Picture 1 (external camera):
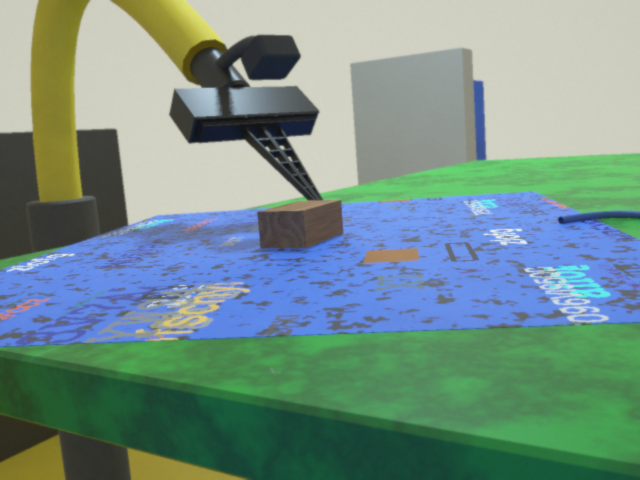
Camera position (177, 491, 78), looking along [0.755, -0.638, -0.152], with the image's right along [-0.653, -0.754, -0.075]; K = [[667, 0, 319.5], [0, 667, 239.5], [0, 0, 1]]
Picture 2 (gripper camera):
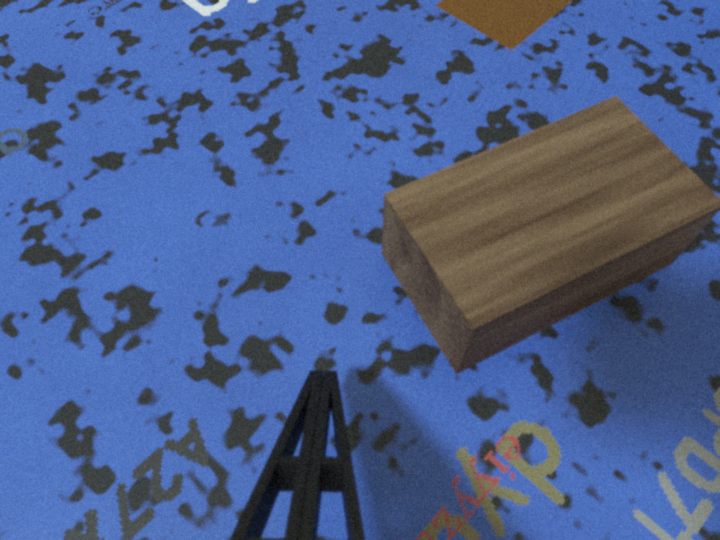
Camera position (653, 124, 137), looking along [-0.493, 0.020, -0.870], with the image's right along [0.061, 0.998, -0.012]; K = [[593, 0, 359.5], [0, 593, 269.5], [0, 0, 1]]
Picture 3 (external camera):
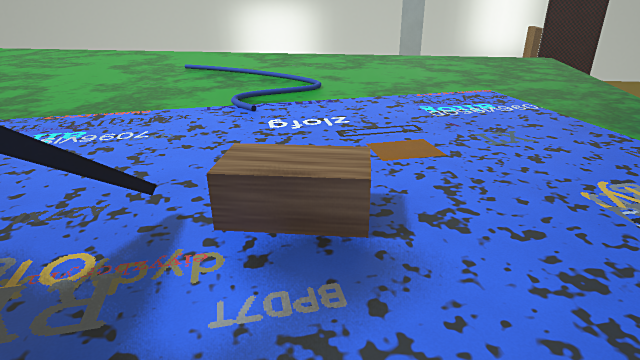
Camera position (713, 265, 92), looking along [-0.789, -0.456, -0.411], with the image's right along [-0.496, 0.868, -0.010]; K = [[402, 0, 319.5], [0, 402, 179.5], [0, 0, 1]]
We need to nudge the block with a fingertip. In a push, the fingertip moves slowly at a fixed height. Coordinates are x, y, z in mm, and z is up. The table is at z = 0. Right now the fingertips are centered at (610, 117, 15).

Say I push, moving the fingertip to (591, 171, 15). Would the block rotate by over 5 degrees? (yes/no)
yes

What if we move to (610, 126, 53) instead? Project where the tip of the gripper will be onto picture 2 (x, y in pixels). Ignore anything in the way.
(365, 298)

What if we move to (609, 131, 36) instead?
(387, 332)

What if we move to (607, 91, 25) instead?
(190, 356)
